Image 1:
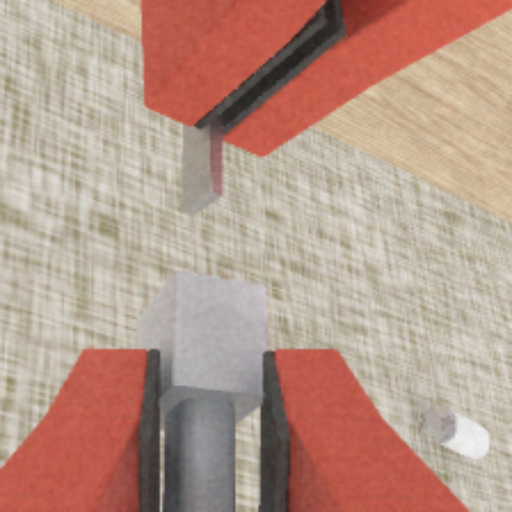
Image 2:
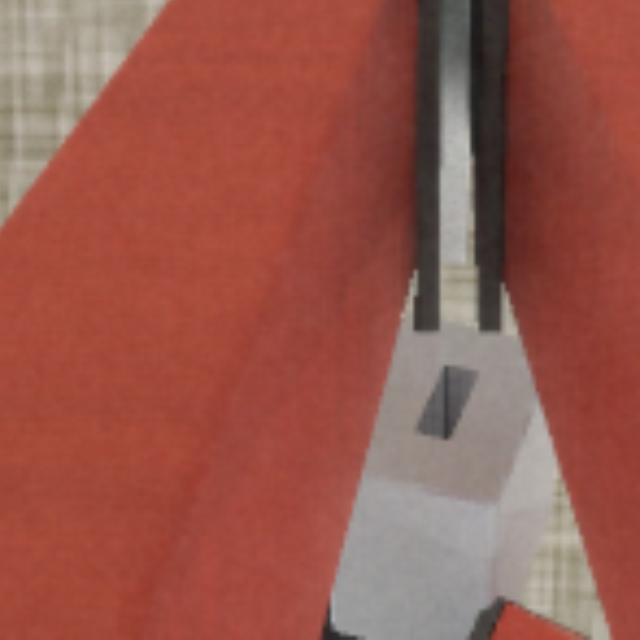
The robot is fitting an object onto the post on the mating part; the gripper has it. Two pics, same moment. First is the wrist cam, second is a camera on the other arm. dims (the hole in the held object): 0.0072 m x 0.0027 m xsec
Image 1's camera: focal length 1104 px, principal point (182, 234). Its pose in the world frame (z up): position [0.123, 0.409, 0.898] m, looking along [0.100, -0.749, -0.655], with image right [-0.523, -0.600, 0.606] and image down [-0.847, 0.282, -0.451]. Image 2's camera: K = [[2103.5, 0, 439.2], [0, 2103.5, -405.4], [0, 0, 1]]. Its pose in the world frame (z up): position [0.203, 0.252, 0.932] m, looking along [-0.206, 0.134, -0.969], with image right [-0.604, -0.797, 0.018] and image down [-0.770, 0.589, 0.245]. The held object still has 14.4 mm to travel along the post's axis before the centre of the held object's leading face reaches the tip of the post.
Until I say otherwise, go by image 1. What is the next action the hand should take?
Twist the object 18 degrees clockwise, as seen from its back end. Then guide it straight on.
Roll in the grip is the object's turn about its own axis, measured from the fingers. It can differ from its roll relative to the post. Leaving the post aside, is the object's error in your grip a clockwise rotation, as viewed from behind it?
Yes
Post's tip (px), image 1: (201, 203)
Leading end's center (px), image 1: (199, 302)
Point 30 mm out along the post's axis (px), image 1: (199, 421)
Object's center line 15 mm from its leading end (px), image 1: (199, 416)
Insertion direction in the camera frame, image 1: [0.02, -0.89, 0.46]
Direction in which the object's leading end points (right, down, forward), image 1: [0.01, -0.89, 0.46]
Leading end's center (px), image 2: (447, 401)
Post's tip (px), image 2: (450, 231)
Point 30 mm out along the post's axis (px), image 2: (445, 574)
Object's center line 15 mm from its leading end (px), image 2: (446, 567)
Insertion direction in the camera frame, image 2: [0.01, -0.94, -0.35]
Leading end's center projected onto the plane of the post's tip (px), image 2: (450, 230)
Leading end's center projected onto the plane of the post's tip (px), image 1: (200, 203)
